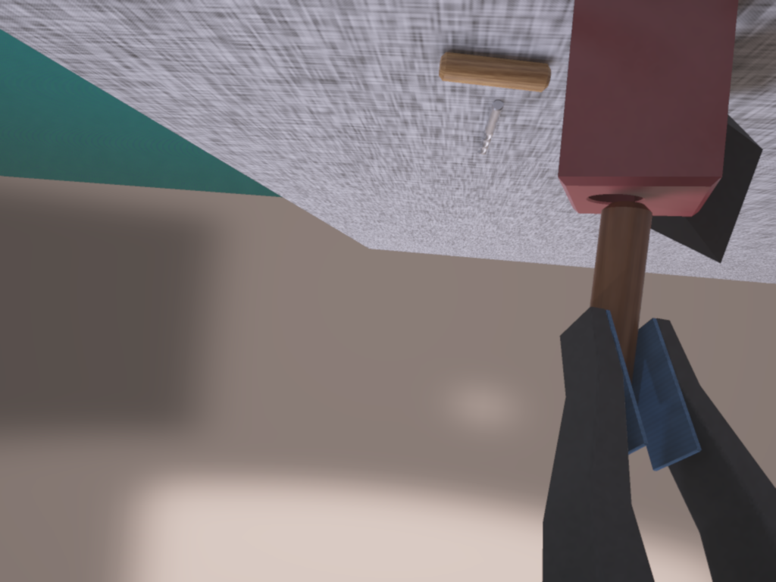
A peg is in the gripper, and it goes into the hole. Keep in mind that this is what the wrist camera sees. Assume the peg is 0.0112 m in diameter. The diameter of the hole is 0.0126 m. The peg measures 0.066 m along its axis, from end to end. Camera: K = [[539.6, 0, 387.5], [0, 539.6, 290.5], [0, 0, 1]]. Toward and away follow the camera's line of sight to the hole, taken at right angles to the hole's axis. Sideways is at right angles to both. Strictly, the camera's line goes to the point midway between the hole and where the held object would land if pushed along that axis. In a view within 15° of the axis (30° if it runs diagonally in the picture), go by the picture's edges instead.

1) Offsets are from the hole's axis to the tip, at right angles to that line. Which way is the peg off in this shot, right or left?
It's off to the right.
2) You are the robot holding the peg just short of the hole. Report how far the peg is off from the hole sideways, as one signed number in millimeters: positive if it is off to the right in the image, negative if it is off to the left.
+2.9 mm
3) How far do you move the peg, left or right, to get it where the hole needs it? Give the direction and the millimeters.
2.9 mm left
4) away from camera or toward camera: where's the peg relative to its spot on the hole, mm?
toward camera, 4.1 mm
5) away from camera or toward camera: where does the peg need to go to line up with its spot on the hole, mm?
away from camera, 4.1 mm
